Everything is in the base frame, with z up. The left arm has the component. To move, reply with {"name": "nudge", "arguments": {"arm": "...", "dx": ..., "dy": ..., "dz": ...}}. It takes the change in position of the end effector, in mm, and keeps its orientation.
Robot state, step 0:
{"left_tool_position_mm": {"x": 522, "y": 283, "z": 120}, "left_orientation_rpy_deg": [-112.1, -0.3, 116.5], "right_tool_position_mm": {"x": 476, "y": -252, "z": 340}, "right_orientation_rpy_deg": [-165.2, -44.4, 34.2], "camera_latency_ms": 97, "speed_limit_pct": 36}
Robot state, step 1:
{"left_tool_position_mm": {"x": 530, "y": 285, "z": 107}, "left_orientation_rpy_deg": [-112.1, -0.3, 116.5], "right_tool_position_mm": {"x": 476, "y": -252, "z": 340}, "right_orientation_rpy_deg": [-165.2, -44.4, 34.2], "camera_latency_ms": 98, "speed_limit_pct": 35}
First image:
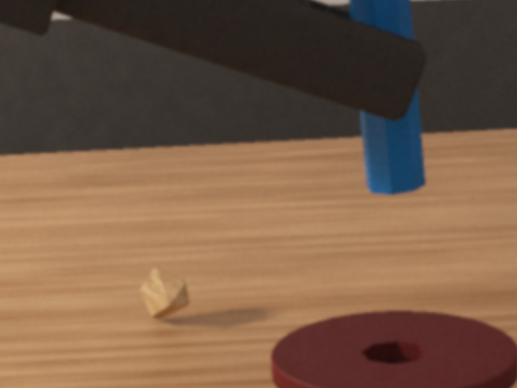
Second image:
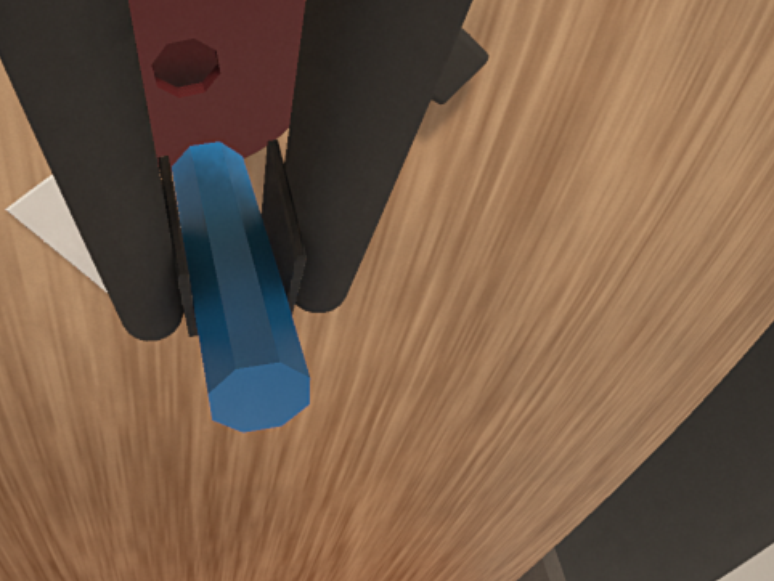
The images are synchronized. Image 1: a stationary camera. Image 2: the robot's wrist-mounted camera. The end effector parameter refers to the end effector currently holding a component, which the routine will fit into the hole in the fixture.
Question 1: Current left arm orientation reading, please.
[-112.1, -0.3, 116.5]
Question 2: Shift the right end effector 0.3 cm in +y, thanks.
{"name": "nudge", "arguments": {"arm": "right", "dx": 0, "dy": 3, "dz": 0}}
